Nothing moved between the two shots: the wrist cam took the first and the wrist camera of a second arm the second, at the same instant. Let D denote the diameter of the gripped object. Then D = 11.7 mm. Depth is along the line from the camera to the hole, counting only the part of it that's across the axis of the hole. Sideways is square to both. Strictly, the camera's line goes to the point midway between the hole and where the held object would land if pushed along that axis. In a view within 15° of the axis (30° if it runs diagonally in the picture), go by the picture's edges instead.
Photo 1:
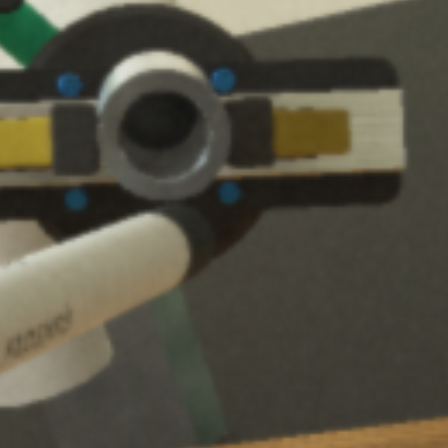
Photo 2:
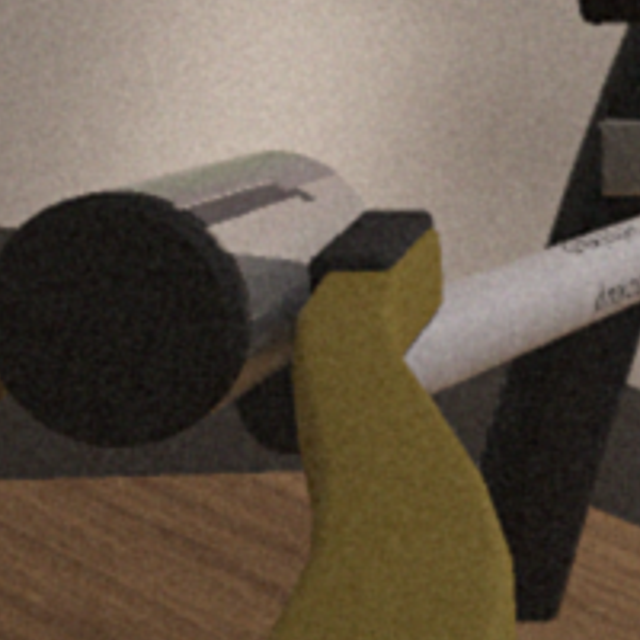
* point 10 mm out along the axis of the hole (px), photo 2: (306, 237)
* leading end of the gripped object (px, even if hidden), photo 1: (180, 240)
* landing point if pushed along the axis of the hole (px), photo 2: (269, 407)
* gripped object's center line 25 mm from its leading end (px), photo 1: (126, 264)
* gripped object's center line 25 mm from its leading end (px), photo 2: (410, 349)
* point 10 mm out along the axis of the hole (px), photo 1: (166, 142)
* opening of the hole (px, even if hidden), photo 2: (277, 250)
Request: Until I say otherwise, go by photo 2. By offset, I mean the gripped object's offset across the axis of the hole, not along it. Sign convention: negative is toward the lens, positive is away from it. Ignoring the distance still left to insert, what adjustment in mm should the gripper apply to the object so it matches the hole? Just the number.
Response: -9.3
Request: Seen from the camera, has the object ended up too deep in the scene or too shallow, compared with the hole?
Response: Too deep
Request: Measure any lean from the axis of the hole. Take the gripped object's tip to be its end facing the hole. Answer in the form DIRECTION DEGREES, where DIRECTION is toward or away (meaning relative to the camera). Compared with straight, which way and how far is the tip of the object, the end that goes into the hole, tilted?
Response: away 18
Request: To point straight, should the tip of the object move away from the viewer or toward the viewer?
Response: toward
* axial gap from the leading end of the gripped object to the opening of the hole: 1.8 mm
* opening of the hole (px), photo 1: (164, 135)
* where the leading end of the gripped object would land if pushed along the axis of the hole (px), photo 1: (179, 239)
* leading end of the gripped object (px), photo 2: (274, 403)
